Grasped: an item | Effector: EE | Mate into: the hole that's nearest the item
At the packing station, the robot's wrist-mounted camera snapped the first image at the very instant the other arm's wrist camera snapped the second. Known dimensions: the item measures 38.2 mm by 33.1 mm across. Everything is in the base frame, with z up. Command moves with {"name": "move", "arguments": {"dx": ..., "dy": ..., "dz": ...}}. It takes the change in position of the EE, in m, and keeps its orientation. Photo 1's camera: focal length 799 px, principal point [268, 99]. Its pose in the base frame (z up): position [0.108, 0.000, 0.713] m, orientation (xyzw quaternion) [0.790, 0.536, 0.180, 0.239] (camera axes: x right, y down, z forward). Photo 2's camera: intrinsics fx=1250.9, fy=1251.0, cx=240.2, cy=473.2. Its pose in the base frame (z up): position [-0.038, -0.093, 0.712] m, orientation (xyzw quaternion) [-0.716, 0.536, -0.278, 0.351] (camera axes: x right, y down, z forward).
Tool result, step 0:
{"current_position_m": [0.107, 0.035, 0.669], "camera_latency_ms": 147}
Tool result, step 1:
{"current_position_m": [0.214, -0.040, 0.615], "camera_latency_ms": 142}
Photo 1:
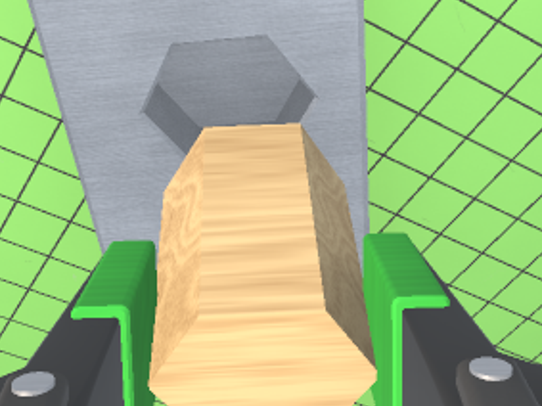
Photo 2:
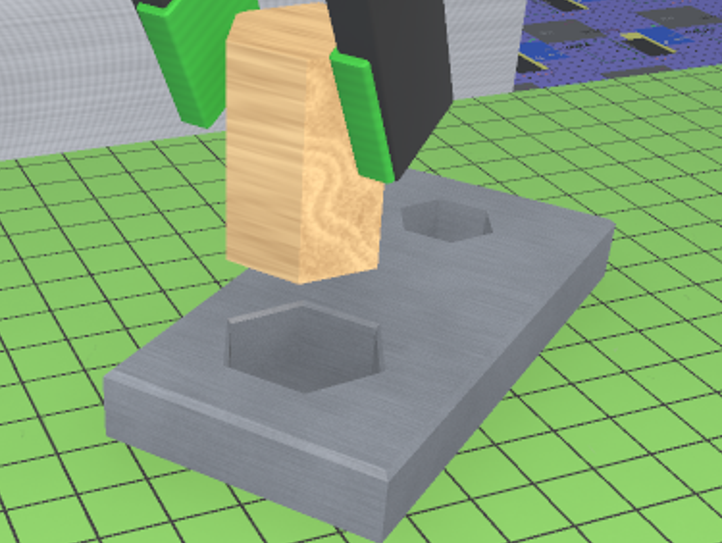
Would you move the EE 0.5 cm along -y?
{"name": "move", "arguments": {"dx": 0.000, "dy": -0.005, "dz": 0.000}}
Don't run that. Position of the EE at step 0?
[0.107, 0.035, 0.669]
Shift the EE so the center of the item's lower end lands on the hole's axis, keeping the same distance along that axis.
{"name": "move", "arguments": {"dx": -0.008, "dy": -0.003, "dz": 0.000}}
